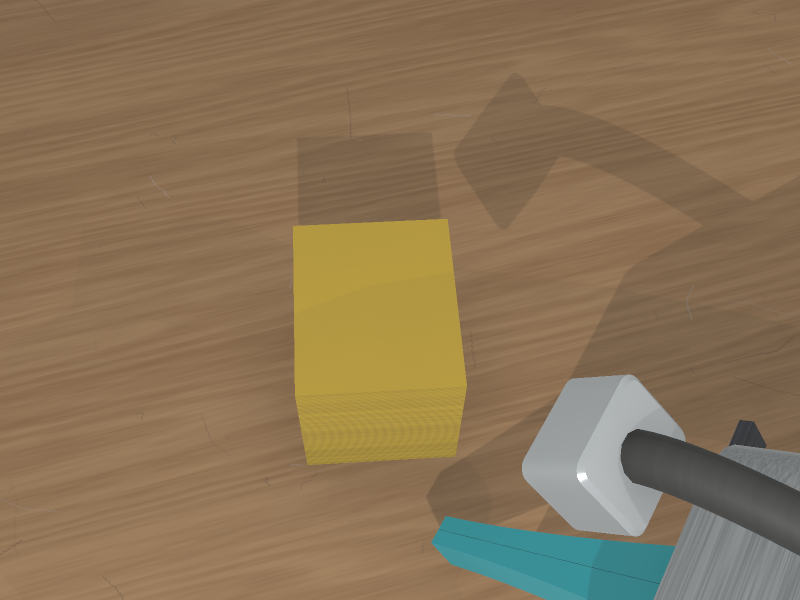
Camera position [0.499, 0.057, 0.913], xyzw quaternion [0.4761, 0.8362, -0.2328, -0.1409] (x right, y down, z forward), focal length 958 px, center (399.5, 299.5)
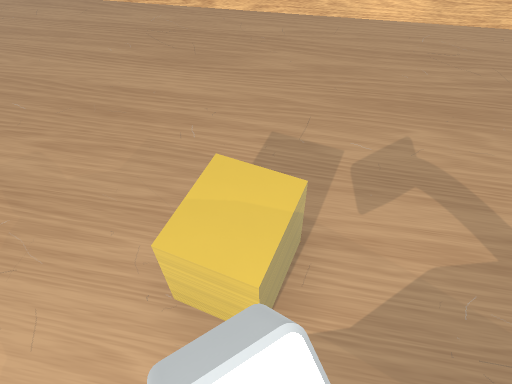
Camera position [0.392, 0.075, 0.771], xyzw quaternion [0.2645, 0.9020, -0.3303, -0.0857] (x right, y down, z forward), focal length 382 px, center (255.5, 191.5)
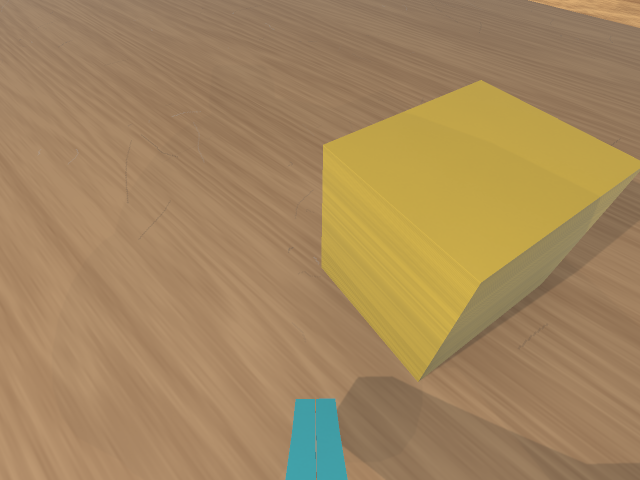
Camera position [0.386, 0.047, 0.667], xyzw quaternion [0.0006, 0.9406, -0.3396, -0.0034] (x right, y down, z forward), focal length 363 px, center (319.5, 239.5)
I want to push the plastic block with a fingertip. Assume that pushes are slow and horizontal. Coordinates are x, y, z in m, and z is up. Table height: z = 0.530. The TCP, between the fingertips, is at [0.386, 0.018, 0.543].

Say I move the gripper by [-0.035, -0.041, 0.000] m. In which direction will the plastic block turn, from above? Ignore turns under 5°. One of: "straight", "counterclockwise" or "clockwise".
straight

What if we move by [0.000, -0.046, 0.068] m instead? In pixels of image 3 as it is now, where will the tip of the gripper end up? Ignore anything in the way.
[315, 149]
